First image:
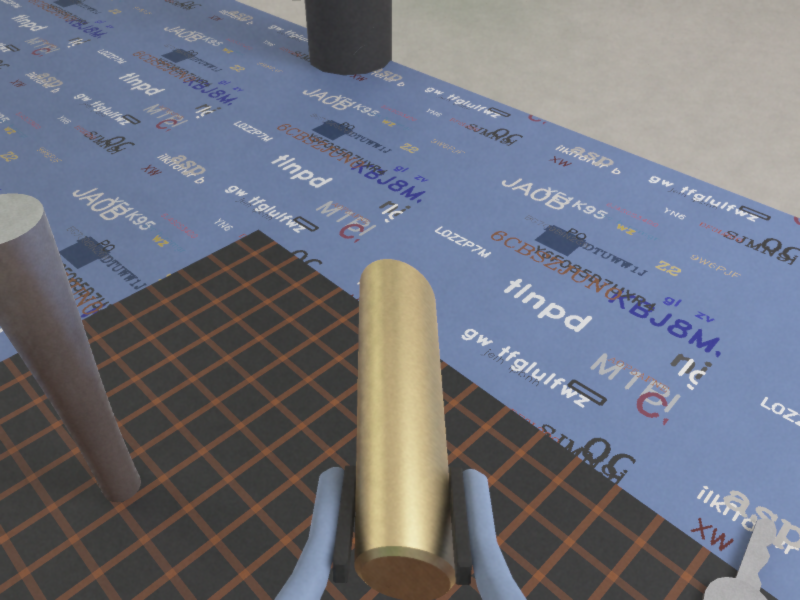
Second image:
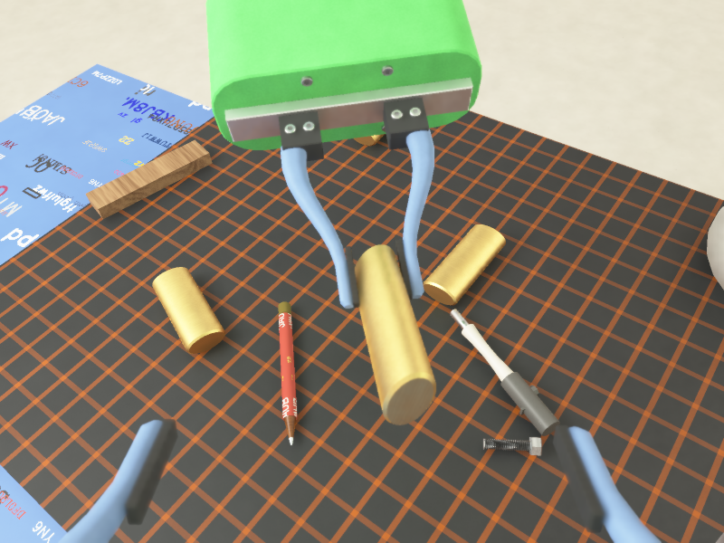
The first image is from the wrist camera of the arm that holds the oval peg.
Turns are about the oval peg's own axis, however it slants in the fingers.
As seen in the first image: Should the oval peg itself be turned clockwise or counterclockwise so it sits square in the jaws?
clockwise

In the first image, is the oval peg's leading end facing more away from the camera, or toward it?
away

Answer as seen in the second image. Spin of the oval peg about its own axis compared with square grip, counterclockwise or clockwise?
clockwise

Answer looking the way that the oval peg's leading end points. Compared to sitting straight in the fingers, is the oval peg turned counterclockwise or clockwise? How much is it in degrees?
counterclockwise, 20°
